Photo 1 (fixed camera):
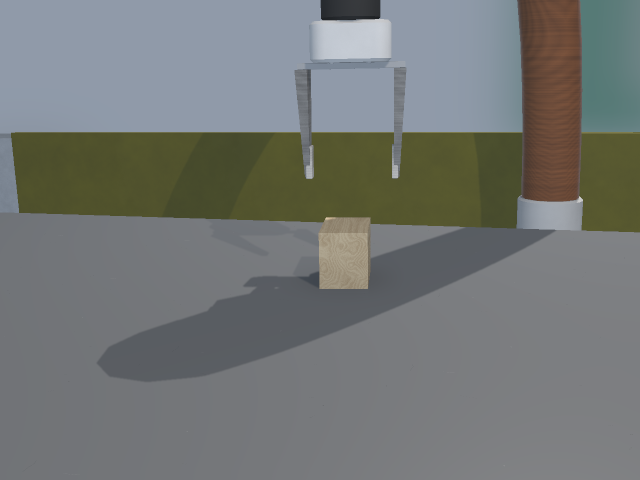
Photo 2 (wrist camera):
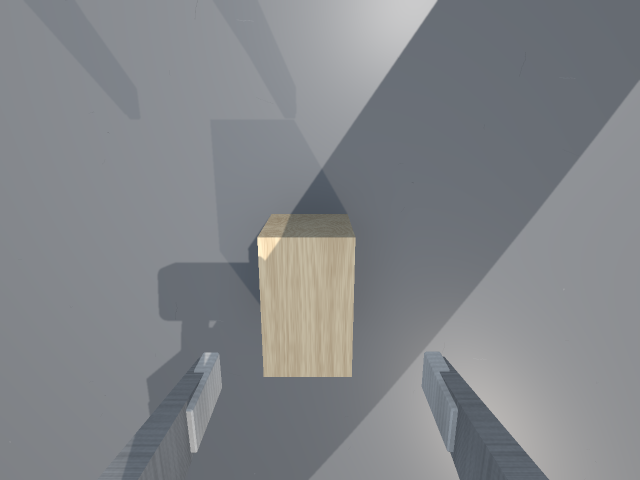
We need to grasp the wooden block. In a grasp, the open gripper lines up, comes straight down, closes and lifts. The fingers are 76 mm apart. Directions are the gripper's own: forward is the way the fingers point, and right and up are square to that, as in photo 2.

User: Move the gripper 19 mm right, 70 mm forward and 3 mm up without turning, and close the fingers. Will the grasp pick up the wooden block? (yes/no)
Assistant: no

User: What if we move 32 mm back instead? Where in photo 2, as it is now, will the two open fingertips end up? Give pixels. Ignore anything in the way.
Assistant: [194, 434] and [450, 433]

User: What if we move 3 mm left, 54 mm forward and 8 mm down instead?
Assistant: [243, 321] and [389, 320]
